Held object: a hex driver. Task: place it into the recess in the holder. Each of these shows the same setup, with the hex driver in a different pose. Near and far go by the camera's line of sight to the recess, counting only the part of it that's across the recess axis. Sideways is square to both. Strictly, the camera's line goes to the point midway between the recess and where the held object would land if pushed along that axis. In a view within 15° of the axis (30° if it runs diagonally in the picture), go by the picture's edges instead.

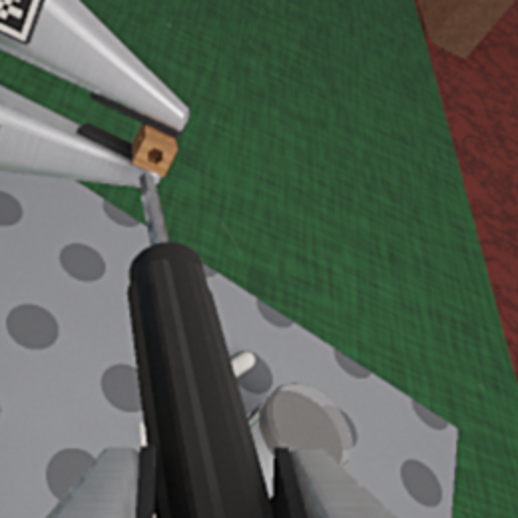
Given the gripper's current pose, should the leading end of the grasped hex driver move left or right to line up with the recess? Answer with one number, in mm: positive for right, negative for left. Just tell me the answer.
2.9

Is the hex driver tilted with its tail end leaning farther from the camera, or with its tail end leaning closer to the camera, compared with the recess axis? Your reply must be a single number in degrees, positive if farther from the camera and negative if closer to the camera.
11

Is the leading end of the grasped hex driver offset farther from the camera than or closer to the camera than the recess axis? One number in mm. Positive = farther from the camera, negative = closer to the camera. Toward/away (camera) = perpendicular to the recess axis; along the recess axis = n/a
-1.4
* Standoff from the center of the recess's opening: 23.2 mm

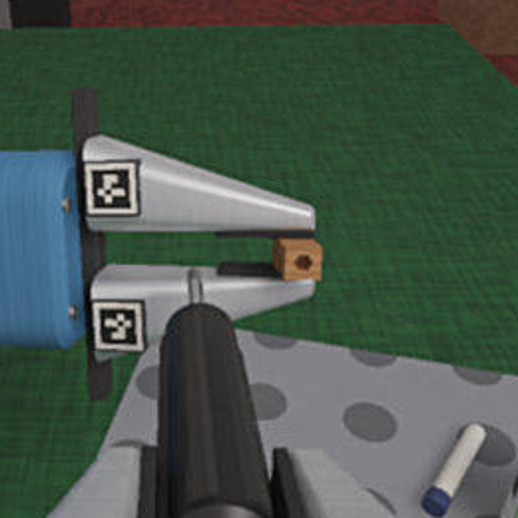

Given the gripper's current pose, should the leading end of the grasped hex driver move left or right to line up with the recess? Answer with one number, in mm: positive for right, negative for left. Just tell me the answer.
28.7

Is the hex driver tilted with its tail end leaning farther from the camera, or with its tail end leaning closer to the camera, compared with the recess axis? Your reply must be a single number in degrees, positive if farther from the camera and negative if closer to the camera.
4
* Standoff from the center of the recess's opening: 1.3 mm

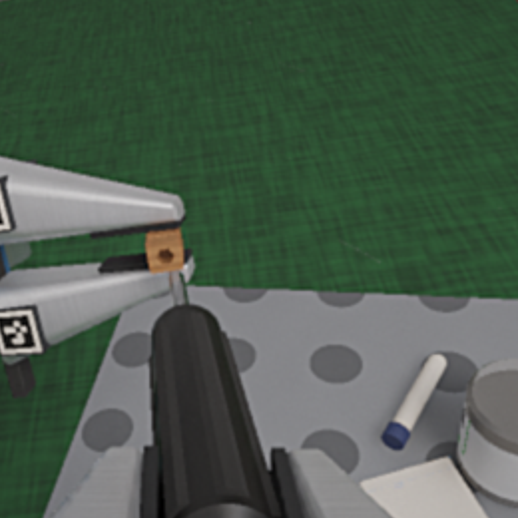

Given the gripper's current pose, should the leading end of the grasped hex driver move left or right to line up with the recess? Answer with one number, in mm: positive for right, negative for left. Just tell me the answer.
-3.2

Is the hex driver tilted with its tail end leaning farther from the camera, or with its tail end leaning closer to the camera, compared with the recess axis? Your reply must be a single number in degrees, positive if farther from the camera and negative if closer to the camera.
0

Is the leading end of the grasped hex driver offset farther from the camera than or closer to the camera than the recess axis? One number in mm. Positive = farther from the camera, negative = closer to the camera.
2.0
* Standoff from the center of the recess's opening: 11.5 mm
